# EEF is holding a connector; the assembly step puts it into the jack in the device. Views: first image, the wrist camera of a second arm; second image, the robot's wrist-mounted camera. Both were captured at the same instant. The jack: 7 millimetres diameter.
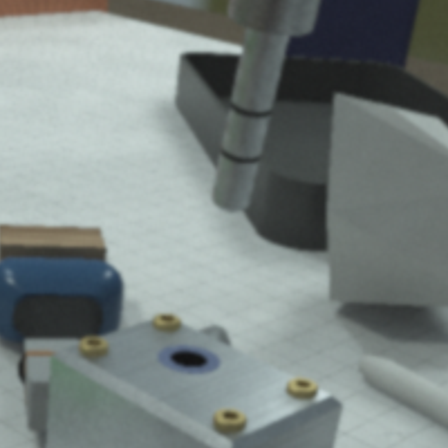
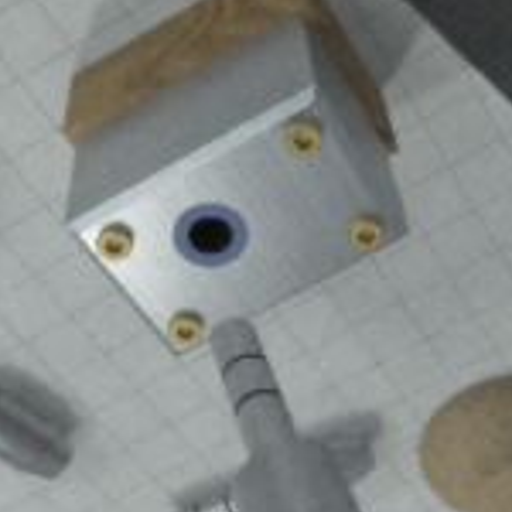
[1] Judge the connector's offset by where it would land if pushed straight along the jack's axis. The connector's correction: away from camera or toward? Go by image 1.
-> Away from the camera.
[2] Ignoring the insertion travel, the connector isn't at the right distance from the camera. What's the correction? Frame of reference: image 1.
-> Move it farther from the camera.
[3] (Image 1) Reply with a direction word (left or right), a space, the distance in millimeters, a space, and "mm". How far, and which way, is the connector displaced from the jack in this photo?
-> right 3.3 mm
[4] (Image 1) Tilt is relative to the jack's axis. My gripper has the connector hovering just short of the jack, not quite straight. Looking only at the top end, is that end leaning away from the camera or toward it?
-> Toward the camera.
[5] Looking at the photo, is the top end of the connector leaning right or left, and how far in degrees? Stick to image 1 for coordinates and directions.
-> Right, 4.0°
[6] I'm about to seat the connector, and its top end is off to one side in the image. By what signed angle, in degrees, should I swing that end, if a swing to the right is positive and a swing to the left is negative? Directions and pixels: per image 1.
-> -4.0°
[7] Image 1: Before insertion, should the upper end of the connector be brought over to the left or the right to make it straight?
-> left
